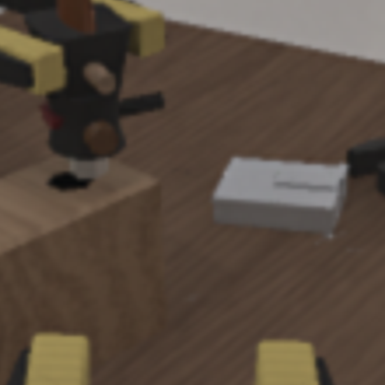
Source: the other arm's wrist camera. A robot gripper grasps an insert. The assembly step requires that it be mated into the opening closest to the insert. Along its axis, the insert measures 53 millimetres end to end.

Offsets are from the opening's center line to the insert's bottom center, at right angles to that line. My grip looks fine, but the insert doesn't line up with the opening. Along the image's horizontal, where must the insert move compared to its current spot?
To the left of it.
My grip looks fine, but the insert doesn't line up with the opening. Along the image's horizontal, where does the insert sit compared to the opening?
To the right of it.
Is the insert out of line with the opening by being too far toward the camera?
No
